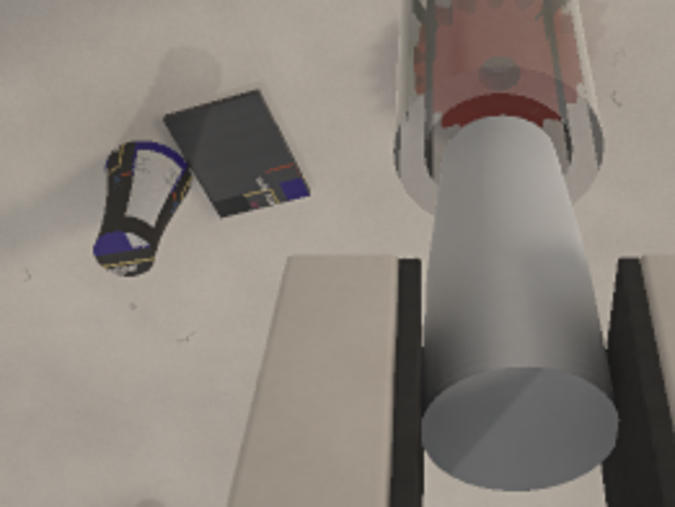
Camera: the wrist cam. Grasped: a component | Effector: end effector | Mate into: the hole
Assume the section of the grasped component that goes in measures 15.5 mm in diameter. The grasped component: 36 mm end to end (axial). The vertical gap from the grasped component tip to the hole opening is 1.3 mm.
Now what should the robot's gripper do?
It's lined up and straight, so slide it straight in.
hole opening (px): (498, 154)
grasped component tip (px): (499, 161)
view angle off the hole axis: 38°
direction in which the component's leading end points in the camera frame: [0.01, -0.65, 0.76]
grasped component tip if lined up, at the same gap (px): (498, 161)
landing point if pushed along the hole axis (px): (498, 154)
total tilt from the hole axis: 0°
